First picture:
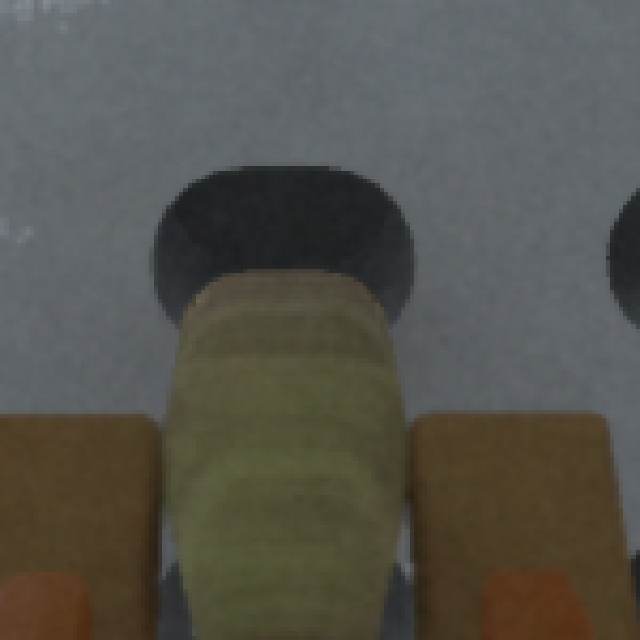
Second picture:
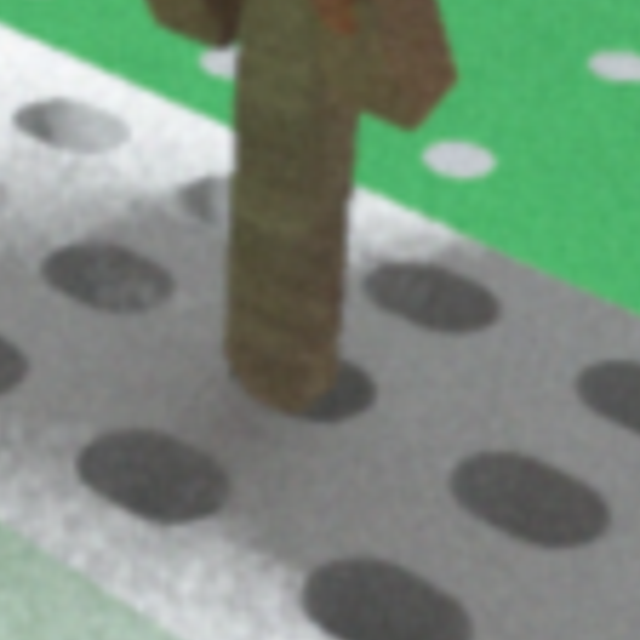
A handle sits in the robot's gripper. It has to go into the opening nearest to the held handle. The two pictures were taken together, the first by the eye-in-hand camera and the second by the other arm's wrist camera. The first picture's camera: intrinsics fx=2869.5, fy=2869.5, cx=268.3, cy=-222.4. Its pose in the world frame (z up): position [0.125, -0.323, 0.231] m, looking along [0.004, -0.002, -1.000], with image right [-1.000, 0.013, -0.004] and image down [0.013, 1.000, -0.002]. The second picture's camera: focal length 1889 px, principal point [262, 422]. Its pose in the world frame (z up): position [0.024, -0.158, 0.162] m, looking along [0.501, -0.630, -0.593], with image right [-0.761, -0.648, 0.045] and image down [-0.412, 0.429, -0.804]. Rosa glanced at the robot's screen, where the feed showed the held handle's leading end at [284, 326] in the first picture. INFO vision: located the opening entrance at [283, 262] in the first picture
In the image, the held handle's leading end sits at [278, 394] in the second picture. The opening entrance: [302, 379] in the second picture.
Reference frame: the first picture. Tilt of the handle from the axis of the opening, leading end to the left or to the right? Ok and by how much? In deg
0°
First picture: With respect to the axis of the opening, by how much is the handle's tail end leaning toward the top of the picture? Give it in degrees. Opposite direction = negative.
0
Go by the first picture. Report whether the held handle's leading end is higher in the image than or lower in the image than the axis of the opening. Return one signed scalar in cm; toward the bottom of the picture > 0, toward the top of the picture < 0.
0.4
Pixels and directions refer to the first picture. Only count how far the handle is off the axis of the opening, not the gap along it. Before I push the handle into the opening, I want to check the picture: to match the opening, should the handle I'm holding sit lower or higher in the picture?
higher
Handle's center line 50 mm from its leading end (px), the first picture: [285, 526]
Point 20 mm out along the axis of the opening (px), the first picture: [283, 320]
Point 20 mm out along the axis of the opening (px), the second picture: [313, 218]
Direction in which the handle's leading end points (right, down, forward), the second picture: [-0.04, 0.80, 0.59]
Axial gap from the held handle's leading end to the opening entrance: 0.0 cm
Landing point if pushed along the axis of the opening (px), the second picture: [278, 395]
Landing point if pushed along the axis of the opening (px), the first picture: [284, 326]
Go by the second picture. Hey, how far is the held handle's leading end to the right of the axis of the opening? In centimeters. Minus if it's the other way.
-0.2
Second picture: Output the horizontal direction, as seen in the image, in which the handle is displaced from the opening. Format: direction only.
left
